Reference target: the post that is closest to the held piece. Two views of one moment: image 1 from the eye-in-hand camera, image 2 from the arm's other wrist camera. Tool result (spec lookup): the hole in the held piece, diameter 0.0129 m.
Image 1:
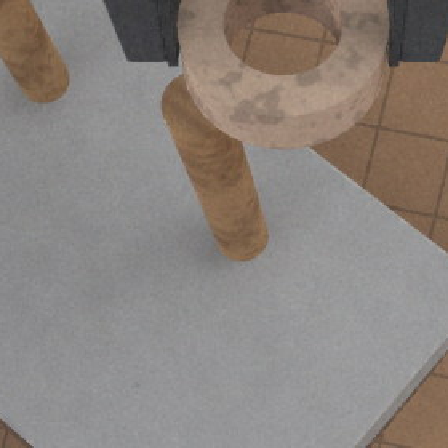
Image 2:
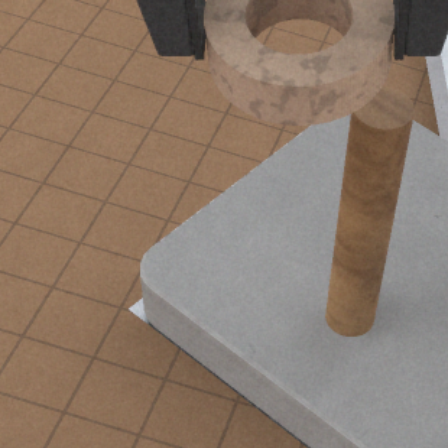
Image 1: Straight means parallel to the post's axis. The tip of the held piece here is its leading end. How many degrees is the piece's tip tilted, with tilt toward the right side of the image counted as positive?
-5.5°
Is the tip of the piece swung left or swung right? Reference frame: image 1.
It's swung left.
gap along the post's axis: 7.9 mm
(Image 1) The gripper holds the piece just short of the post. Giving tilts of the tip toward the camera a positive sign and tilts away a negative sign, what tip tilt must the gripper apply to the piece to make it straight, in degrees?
-4.9°
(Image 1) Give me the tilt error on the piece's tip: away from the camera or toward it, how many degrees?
Toward the camera, 4.9°
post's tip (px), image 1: (195, 103)
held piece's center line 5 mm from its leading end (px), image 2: (299, 26)
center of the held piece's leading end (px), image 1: (284, 61)
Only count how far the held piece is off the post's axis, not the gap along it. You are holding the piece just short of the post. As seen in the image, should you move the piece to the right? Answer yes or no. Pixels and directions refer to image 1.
No
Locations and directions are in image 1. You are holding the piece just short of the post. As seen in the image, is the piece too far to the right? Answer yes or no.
Yes
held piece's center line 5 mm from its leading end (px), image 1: (283, 33)
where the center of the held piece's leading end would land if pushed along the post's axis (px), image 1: (290, 94)
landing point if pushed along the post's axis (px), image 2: (296, 106)
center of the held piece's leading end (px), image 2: (300, 56)
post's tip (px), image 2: (383, 107)
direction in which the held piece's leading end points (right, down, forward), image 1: [0.00, 0.29, 0.96]
